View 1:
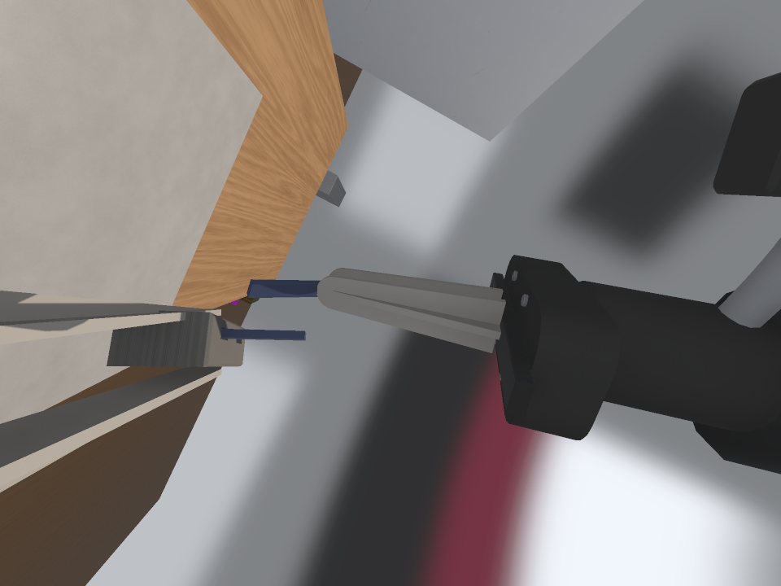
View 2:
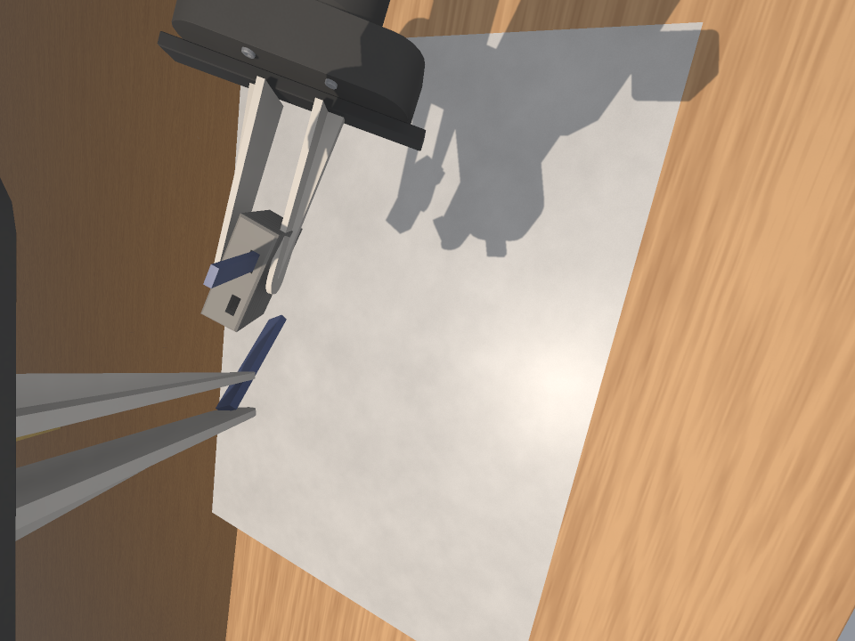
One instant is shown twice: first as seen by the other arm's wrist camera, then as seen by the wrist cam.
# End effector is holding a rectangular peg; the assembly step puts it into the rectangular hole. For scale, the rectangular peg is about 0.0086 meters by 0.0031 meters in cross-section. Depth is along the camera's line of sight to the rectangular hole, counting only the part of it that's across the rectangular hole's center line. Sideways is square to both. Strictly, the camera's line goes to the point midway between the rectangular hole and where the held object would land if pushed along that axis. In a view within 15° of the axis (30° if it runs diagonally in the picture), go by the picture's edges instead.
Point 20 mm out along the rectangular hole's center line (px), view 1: (285, 339)
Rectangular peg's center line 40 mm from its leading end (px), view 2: (233, 396)
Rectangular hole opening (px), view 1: (239, 338)

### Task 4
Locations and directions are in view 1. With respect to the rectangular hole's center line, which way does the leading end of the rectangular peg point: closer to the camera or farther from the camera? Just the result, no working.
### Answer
Closer

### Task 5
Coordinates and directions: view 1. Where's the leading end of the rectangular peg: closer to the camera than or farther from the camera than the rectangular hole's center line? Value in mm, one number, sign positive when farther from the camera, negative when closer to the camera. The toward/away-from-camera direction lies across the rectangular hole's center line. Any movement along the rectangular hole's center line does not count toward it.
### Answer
-4

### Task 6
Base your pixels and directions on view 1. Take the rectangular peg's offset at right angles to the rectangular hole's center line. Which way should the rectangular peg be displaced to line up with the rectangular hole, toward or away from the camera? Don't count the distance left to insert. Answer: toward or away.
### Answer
away
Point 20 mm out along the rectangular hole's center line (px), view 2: (206, 319)

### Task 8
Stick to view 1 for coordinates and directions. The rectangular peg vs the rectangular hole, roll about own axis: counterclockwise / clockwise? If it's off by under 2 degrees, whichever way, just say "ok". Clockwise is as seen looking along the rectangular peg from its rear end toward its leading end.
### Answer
Clockwise
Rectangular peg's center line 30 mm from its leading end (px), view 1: (312, 288)
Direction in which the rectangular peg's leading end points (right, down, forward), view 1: [-0.78, 0.01, -0.62]
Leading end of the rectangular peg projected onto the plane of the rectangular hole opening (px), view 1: (240, 288)
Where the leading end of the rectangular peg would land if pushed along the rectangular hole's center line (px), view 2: (281, 316)
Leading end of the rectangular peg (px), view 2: (277, 319)
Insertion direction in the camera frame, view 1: [-0.98, -0.05, -0.18]

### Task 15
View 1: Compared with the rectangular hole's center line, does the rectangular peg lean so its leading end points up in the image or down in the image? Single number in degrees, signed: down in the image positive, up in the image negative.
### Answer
+5
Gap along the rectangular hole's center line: 4 mm
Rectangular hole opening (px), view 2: (232, 305)

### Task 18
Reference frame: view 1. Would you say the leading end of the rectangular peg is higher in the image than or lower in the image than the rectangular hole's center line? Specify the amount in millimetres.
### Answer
Higher, 22 mm
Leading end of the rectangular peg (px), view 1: (249, 288)

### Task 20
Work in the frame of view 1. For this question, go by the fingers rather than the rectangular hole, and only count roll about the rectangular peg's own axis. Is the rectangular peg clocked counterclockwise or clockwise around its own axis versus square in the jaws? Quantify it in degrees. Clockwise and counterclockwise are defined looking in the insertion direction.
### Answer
Counterclockwise, 17 degrees
